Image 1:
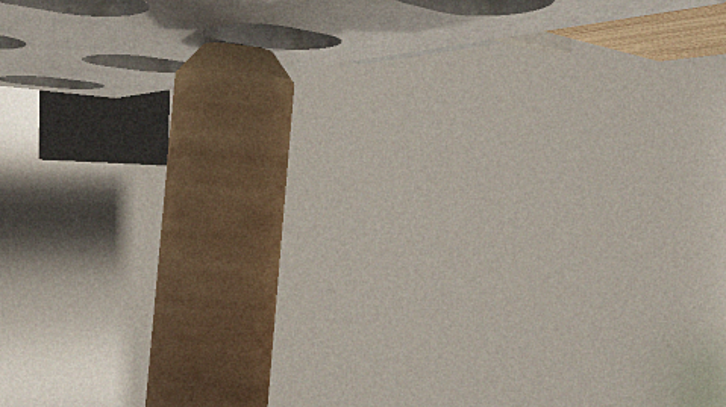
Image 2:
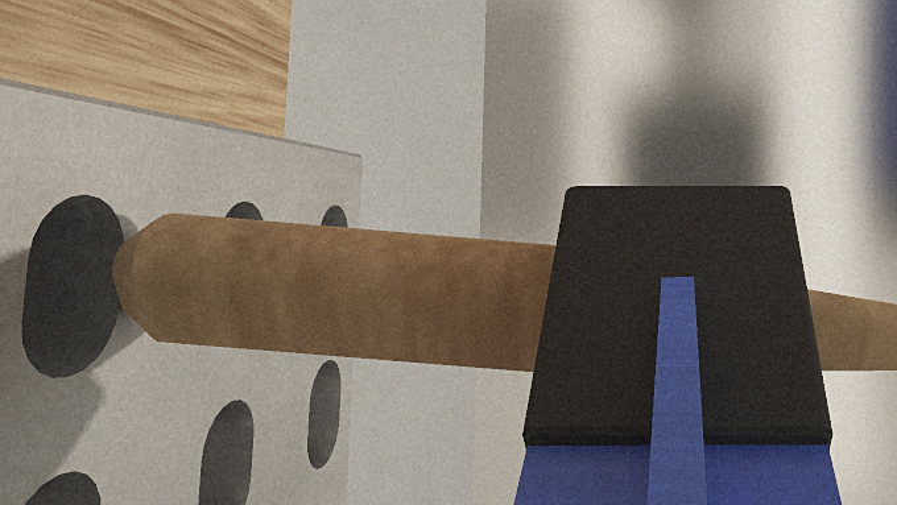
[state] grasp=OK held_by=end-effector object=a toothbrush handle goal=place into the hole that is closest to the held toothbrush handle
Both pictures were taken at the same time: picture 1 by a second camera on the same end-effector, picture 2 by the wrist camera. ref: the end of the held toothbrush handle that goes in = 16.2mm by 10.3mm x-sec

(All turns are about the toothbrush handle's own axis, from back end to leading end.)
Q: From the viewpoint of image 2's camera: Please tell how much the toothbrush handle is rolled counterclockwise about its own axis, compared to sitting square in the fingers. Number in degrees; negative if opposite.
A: -11

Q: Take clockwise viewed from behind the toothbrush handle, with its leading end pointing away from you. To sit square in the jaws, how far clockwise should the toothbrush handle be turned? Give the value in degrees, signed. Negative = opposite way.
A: -11

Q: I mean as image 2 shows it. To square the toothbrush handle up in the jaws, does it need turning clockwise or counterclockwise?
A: Counterclockwise
